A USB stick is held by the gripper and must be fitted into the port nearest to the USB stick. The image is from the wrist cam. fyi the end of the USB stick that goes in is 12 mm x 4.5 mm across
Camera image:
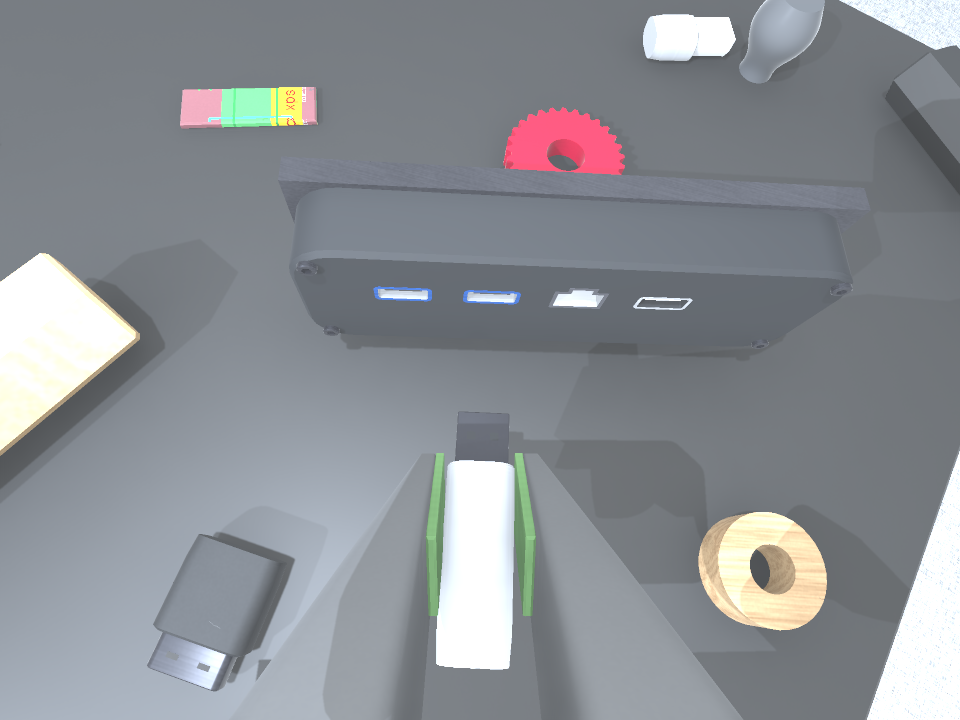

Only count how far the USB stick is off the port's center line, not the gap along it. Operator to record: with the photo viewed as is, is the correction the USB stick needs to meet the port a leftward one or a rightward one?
Rightward

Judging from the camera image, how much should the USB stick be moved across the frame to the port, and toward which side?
2.3 mm toward the right

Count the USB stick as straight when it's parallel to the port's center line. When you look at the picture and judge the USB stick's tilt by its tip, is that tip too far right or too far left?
The tip is too far right.

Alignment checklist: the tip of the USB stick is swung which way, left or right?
right

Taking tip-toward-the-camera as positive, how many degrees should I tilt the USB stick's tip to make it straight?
3 degrees

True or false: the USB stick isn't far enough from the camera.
True

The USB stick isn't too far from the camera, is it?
No, it isn't.
